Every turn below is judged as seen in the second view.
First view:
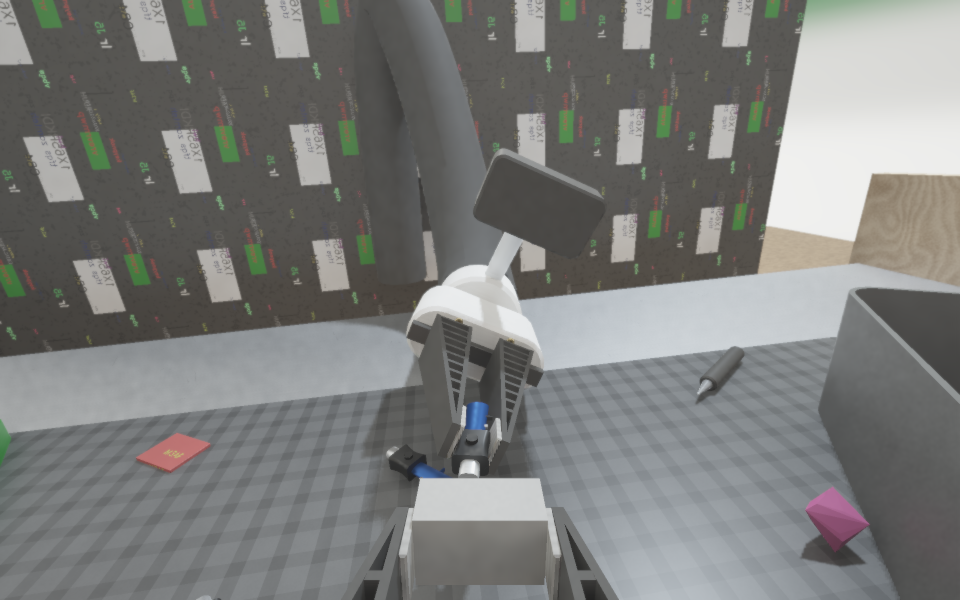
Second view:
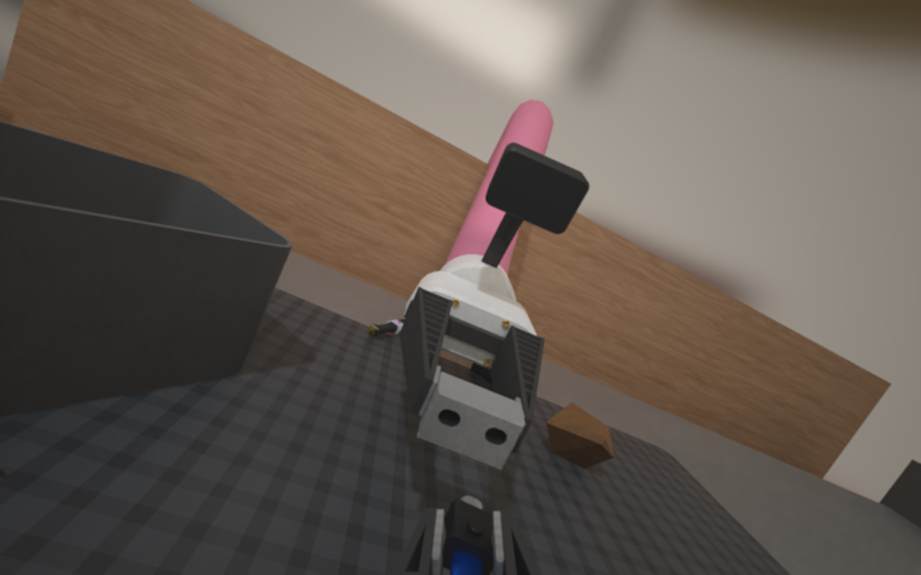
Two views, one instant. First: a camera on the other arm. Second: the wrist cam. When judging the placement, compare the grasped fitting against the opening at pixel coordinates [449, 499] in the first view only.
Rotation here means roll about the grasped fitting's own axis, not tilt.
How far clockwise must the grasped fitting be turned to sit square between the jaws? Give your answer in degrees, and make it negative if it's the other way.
-23
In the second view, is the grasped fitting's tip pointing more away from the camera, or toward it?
Away
